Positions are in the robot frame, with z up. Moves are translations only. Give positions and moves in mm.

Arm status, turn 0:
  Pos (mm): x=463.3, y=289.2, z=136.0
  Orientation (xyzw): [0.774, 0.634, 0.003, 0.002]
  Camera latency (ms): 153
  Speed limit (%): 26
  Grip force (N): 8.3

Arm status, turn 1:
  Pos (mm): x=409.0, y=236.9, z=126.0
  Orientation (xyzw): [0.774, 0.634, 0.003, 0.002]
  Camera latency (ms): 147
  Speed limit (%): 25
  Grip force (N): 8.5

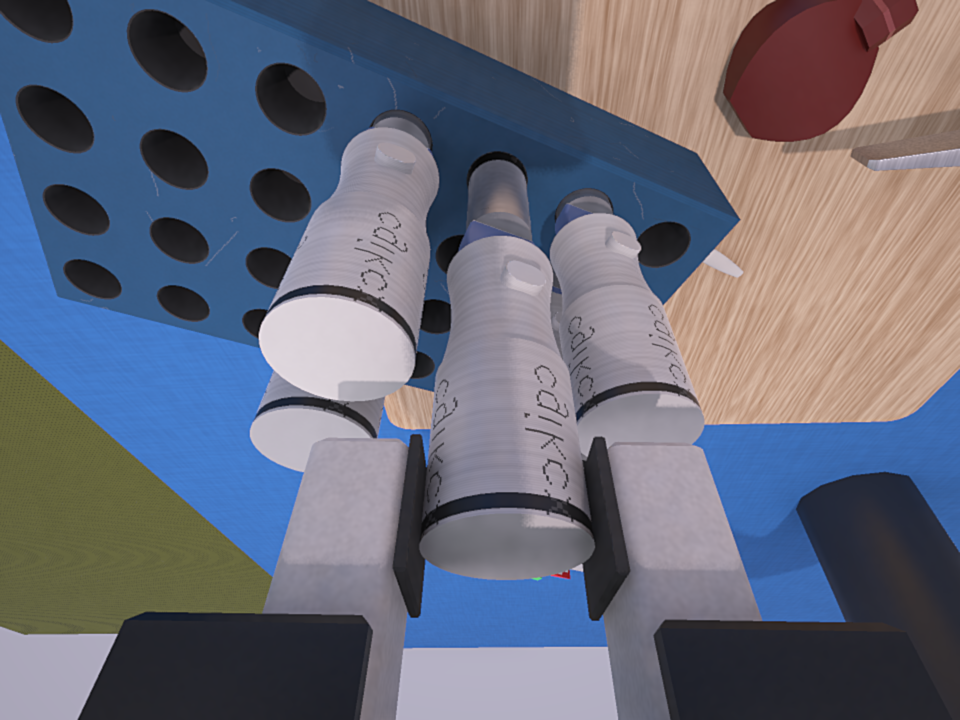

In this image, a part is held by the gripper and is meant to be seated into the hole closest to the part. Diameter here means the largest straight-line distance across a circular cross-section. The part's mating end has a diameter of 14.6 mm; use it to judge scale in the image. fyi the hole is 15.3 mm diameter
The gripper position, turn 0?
x=463.3, y=289.2, z=136.0
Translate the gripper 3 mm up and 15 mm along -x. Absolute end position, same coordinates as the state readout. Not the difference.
x=394.0, y=236.9, z=129.0
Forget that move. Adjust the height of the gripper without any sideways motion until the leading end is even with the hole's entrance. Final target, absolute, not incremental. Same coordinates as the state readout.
x=409.0, y=236.9, z=123.0
